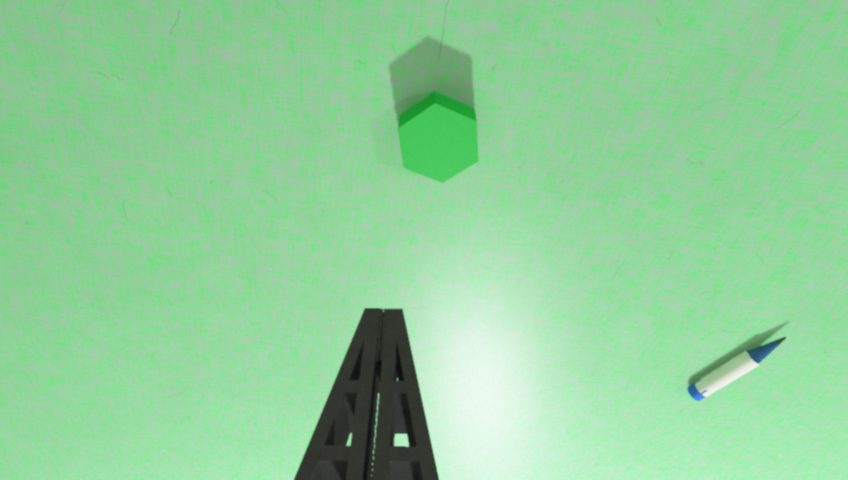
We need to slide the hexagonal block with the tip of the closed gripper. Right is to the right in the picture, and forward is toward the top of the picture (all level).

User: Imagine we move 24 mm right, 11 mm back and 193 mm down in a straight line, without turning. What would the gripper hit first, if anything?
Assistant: The hexagonal block
